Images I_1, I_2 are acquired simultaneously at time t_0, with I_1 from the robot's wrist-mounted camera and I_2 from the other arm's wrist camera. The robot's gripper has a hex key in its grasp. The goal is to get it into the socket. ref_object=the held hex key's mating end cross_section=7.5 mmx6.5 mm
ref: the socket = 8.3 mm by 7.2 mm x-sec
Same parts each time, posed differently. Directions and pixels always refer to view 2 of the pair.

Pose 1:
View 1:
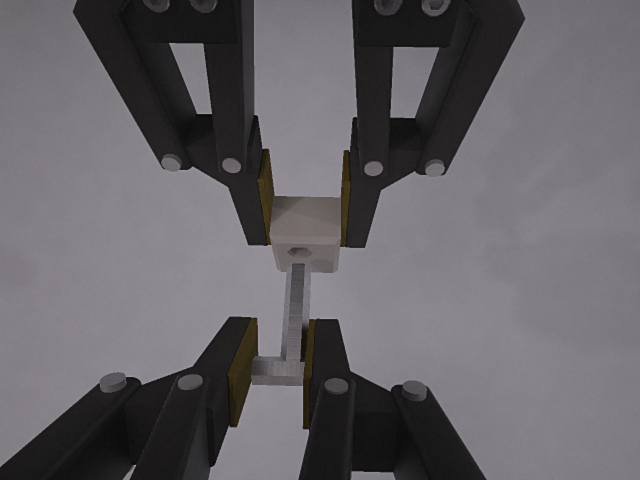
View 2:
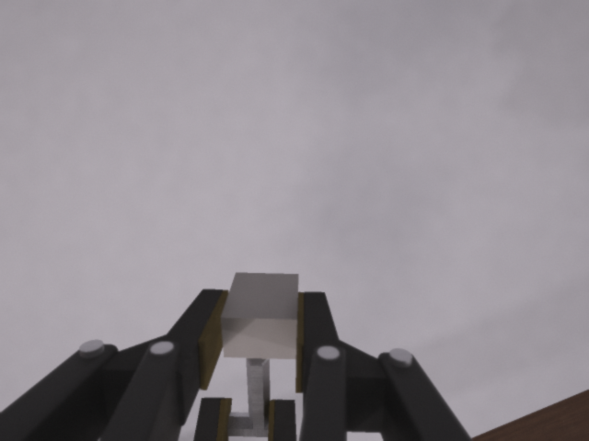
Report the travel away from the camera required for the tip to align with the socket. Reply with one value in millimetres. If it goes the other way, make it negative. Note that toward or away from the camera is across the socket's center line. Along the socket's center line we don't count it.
0.0

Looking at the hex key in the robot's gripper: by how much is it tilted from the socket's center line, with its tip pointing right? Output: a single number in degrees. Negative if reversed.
0

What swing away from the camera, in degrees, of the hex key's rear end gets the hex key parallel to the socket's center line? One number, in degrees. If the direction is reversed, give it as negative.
0

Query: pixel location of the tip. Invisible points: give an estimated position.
[257, 357]

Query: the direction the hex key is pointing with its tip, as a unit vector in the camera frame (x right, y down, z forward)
[0.01, -0.92, -0.39]

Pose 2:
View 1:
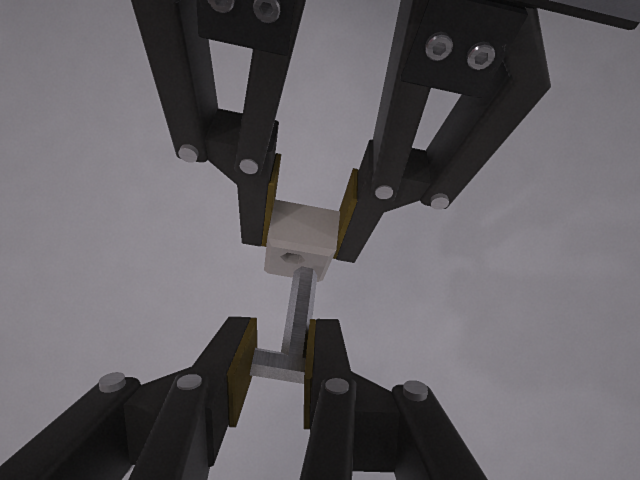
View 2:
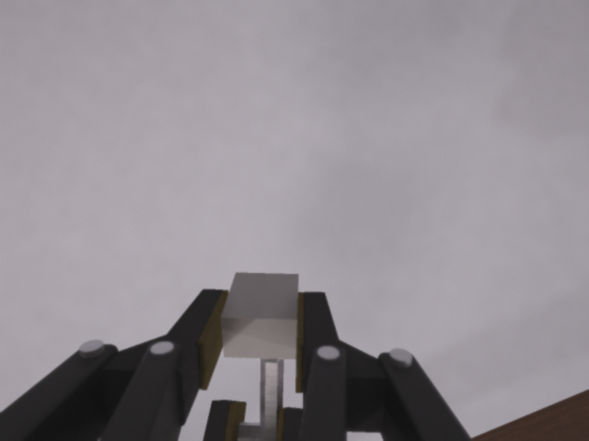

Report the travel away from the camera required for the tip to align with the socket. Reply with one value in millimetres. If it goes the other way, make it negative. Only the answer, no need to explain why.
0.7

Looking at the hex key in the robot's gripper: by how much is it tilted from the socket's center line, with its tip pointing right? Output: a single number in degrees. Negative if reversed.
2

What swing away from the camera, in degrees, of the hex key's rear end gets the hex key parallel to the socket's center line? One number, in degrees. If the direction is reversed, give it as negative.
9

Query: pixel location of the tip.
[272, 355]

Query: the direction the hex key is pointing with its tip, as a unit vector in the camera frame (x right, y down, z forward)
[0.03, -0.97, -0.25]

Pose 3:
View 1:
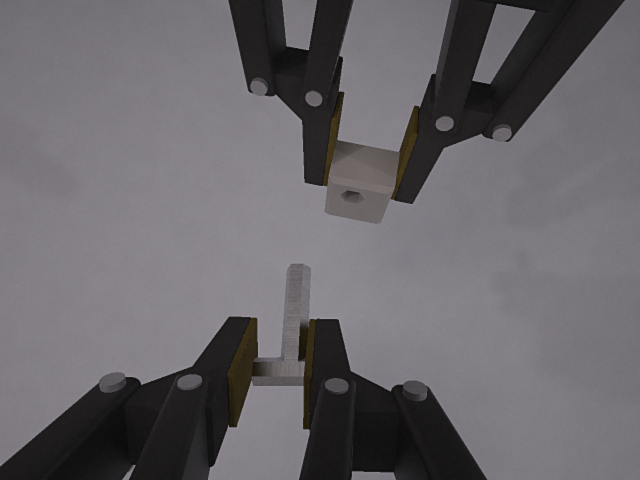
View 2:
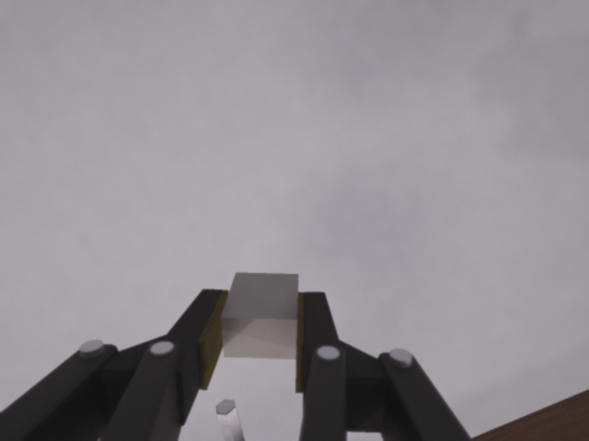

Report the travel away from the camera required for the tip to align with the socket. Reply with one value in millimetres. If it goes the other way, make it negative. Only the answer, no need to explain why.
-3.1

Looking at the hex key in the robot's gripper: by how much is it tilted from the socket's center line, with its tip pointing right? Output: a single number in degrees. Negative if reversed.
-9

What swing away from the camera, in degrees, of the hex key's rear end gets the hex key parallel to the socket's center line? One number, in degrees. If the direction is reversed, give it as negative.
6

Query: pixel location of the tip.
[225, 405]

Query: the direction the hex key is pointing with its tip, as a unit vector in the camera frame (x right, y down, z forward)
[-0.15, -0.93, -0.32]
